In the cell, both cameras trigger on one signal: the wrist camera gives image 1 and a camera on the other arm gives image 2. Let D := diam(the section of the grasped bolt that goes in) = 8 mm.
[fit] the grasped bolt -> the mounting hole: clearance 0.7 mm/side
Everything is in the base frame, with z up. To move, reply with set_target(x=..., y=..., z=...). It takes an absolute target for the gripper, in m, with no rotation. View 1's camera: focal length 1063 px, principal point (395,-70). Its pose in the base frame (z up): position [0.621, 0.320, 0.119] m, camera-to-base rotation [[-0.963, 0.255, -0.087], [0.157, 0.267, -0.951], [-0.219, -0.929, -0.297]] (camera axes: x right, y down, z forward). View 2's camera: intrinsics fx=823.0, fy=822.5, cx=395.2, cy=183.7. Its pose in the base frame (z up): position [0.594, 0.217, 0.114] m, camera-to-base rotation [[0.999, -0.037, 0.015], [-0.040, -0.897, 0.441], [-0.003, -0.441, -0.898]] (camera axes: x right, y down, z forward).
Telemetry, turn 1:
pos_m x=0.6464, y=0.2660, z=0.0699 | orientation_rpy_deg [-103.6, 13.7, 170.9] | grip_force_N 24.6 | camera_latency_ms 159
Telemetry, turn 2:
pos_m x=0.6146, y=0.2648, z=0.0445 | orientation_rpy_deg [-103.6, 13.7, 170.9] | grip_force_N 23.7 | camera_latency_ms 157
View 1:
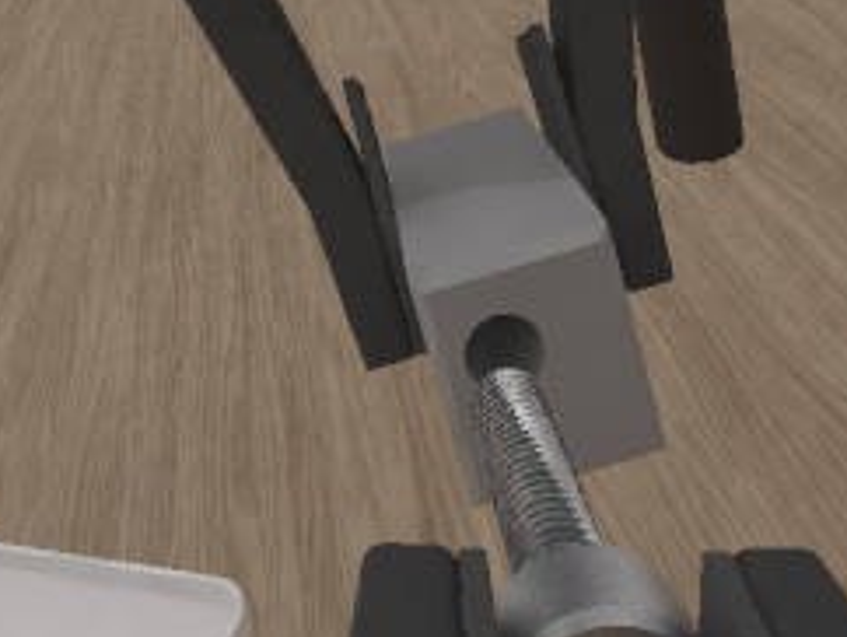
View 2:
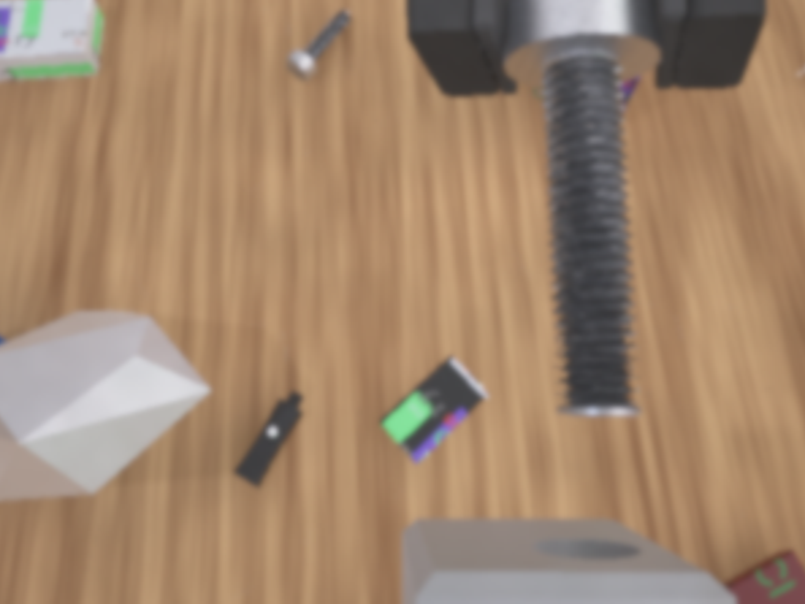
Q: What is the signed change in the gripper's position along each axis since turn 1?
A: x=-0.0318, y=-0.0012, z=-0.0254

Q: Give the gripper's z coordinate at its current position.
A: 0.0445 m

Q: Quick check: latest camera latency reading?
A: 157 ms
